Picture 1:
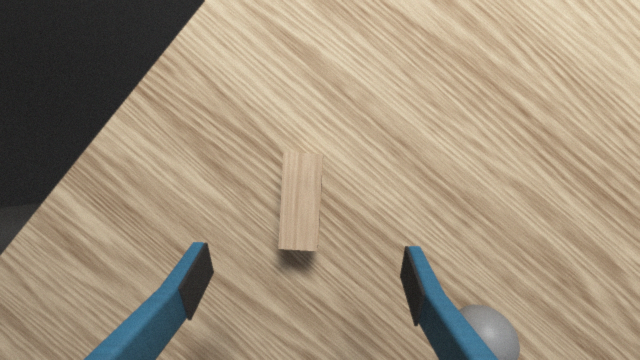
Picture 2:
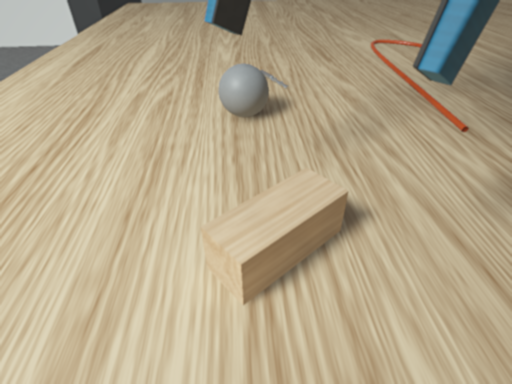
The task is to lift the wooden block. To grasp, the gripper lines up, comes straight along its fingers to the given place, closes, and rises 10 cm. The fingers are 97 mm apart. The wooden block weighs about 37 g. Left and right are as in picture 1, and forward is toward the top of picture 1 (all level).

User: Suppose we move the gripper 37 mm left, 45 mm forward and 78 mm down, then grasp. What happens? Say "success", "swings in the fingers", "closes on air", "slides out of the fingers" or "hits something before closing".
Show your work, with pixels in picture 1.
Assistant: Open fingertips: (203, 169) and (328, 171)
Their height above the table: 20 mm
Way in: clear.
The fingers overlap it by 15 mm from their tips.
Width at the pads: 36 mm
Once gripped, the pads press on it head-on.
Weight: about 37 g
Center of mass: (302, 199)
The pads can hold that.
Answer: success

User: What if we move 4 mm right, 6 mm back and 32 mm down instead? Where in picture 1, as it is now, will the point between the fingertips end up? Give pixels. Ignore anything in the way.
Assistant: (316, 252)

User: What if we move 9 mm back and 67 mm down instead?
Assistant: (312, 242)

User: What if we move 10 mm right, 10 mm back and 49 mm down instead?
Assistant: (325, 252)

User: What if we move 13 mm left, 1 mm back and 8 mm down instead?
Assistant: (281, 257)
